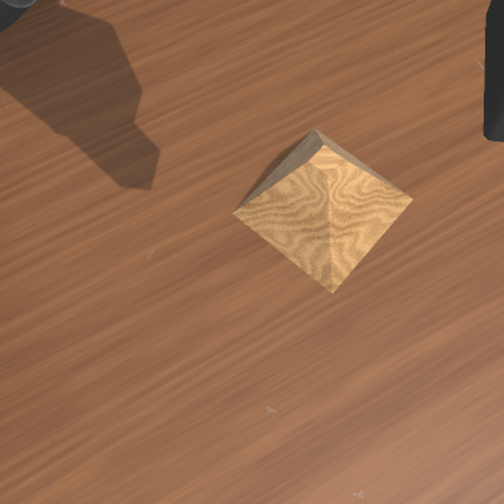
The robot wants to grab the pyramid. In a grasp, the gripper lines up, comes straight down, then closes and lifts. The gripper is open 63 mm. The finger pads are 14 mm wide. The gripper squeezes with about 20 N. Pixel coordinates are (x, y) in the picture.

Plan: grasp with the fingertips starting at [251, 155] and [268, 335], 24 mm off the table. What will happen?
The fingers miss it, and close on air.
